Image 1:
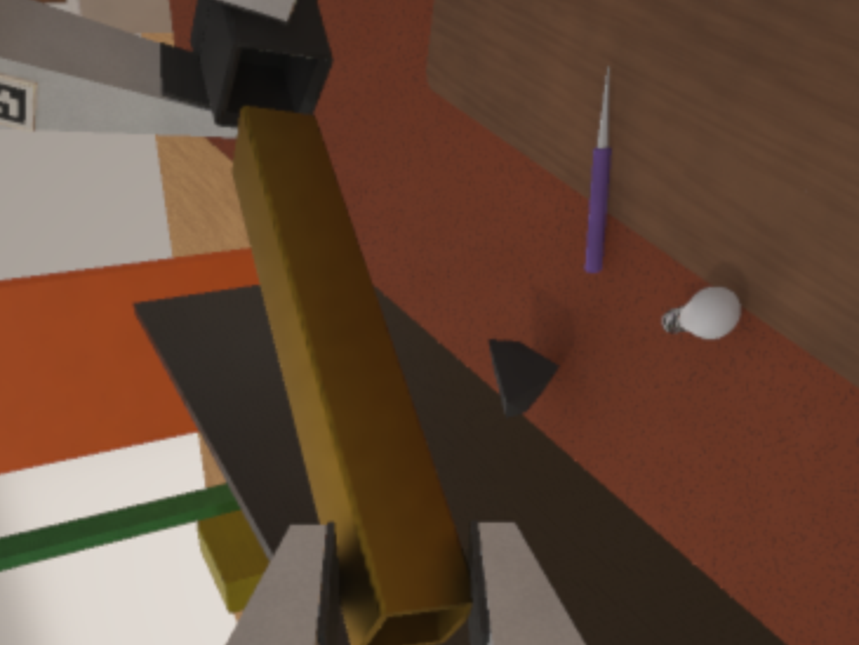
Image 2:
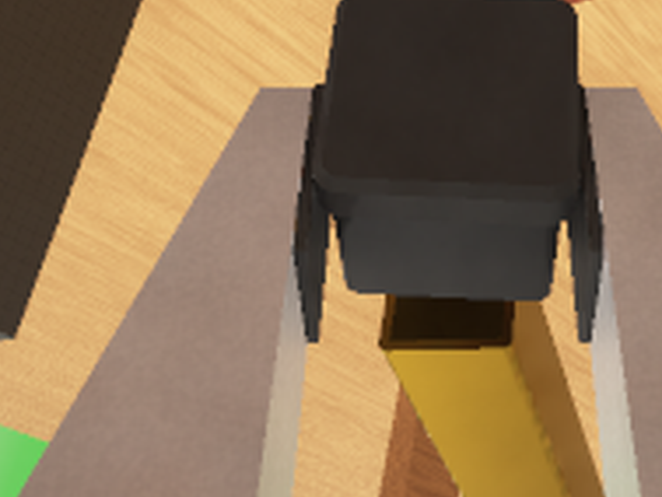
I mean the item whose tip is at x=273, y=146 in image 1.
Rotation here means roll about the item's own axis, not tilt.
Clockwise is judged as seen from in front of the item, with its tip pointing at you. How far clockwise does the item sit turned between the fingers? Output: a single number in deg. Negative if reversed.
-19

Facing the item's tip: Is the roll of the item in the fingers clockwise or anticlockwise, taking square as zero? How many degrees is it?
anticlockwise, 19°

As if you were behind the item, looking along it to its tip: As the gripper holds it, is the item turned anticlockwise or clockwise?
clockwise
